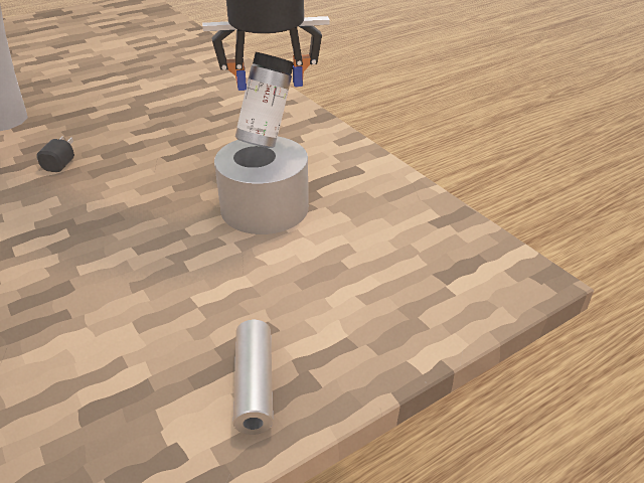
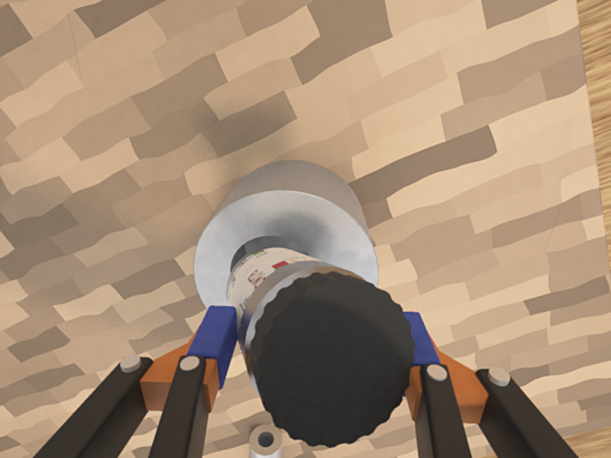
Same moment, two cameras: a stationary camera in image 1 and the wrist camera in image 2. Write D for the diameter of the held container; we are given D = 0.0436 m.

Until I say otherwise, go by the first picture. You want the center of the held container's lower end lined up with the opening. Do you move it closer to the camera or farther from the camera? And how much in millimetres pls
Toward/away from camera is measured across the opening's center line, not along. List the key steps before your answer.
The first picture: leading end at (254, 143), opening at (254, 156)
The second picture: leading end at (270, 289), opening at (272, 274)
Let g be the gap along the axis, d the offset away from the first picture's camera, and s the offset to the right in the first picture
s ≈ 1.2 mm
In the first picture it looks 14.2 mm out along the axis: 0.86 g + 0.51 d = 14.2
In the second picture it looks 7.7 mm out along the axis: 0.54 g - 0.83 d - 0.17 s = 7.7
Solving: g = 16.0 mm, d = 0.9 mm
So: closer, 0.9 mm

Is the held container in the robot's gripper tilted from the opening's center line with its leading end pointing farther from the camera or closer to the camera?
closer

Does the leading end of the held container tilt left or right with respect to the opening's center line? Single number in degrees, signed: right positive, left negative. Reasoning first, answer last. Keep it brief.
Leading end at (254, 143)
50 mm back along its center line: (265, 96)
If it were straight, that would be at (251, 99)
The difference has a component of 14.7 px right
At about 0.97 px/mm, that's 14.7 / 0.97 = 15.2 mm
Its back end leans asin(15.2 / 50) = 18° that way, so its leading end points left
So: -18
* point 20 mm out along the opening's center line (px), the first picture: (253, 140)
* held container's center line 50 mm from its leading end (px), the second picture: (297, 317)
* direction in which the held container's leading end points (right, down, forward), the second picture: [-0.29, -0.03, 0.96]
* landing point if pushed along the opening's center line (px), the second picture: (274, 272)
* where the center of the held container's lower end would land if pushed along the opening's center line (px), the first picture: (255, 156)

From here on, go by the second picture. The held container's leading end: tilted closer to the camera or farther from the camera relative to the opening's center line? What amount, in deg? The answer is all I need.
farther, 26 degrees

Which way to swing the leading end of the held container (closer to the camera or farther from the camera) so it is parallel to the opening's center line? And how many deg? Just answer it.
closer, 26 degrees
